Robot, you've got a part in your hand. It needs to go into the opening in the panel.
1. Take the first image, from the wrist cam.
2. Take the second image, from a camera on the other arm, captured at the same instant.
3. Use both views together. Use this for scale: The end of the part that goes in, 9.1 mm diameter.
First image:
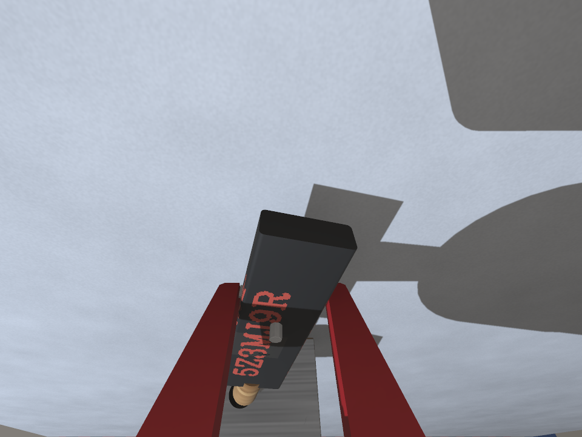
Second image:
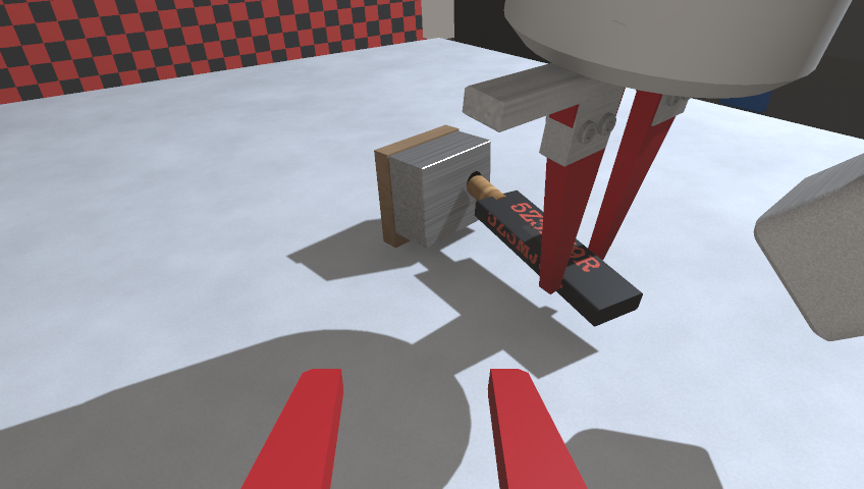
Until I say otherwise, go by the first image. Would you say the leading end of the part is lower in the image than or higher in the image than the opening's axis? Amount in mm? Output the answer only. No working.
0.0 mm
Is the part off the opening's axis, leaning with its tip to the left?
Yes
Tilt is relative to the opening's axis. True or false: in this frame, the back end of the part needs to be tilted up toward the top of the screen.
False
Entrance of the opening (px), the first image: (241, 393)
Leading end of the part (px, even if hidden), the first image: (244, 391)
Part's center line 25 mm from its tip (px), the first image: (256, 363)
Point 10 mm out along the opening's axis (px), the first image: (237, 386)
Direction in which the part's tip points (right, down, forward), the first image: [-0.25, 0.76, 0.61]
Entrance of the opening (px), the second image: (474, 182)
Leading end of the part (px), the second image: (475, 184)
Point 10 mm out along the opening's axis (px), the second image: (492, 188)
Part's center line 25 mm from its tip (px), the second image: (509, 214)
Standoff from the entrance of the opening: 2.1 mm
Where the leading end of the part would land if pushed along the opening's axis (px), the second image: (471, 183)
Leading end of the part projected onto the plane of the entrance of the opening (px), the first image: (245, 393)
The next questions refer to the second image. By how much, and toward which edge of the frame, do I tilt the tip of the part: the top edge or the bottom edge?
14° toward the bottom edge
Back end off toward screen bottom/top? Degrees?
Toward screen bottom, 14°
